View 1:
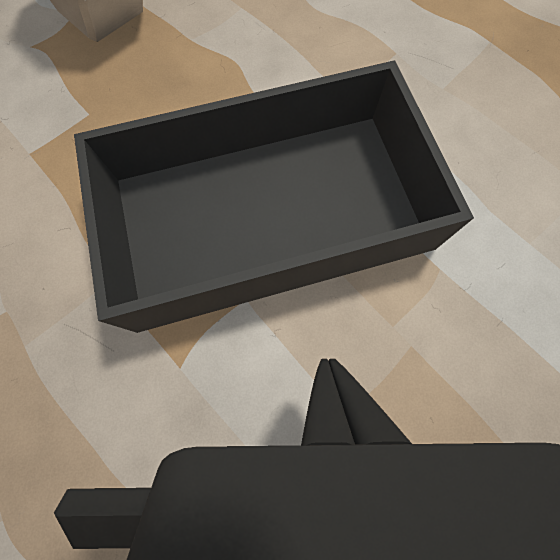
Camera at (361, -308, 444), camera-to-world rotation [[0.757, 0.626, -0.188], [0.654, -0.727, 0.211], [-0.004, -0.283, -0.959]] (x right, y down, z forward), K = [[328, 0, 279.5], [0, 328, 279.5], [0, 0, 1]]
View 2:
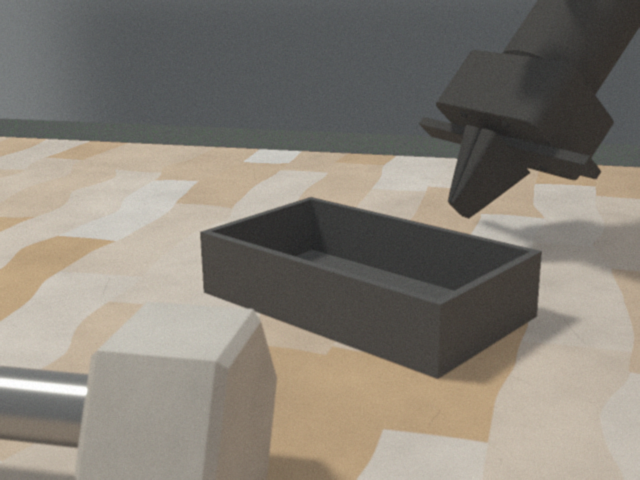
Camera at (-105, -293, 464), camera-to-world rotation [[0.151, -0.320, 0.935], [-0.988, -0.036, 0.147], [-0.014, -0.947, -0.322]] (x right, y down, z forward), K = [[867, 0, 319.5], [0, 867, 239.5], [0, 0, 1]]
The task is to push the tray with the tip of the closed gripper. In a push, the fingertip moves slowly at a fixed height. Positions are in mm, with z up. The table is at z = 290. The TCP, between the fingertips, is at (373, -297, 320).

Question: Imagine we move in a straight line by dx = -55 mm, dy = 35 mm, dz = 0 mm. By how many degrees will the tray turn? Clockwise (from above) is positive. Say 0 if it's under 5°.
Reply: 0

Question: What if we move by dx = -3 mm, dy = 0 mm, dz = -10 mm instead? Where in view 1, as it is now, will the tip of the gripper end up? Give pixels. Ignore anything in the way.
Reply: (318, 371)

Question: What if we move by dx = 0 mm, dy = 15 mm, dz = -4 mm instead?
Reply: (350, 344)

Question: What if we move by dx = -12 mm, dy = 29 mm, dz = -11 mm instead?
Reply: (344, 300)

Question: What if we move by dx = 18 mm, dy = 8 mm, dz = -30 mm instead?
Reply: (360, 390)

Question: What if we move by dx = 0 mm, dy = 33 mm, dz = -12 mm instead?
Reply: (371, 314)
